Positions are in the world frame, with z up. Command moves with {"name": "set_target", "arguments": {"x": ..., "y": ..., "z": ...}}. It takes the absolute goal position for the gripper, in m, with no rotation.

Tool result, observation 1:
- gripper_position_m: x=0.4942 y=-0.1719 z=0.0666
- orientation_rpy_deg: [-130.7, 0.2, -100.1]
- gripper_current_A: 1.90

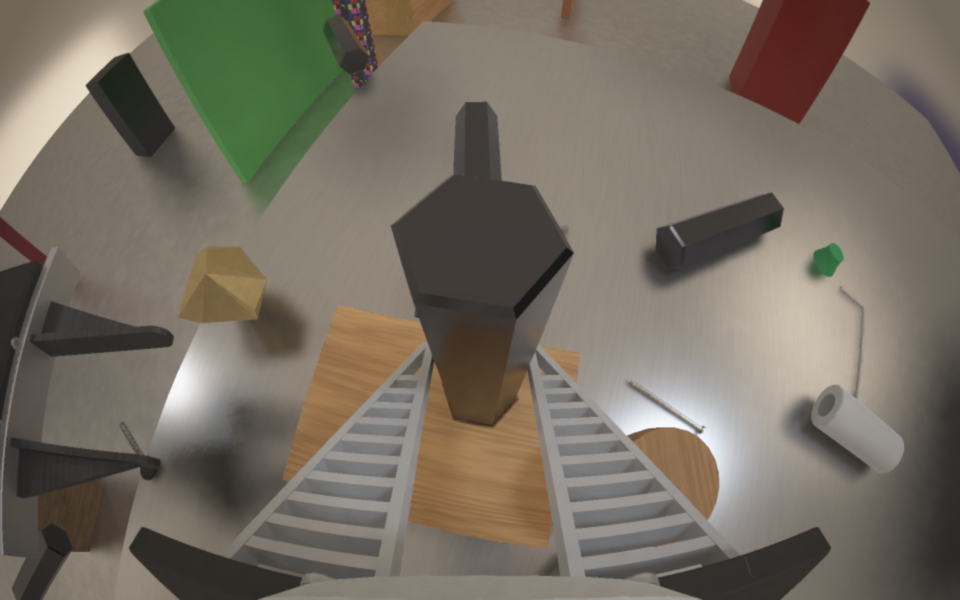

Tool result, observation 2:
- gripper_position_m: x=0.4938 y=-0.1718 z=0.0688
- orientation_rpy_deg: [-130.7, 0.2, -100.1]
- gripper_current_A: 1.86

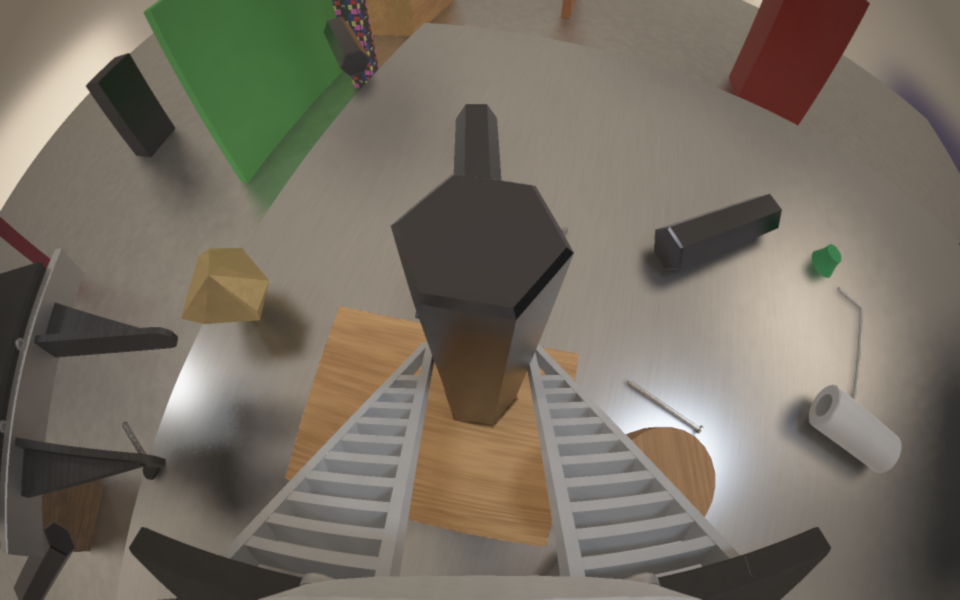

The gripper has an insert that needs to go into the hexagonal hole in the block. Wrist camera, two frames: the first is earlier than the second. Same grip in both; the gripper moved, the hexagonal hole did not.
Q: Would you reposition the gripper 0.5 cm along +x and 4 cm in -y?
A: {"name": "set_target", "arguments": {"x": 0.4988, "y": -0.2118, "z": 0.0688}}
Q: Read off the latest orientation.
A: [-130.7, 0.2, -100.1]
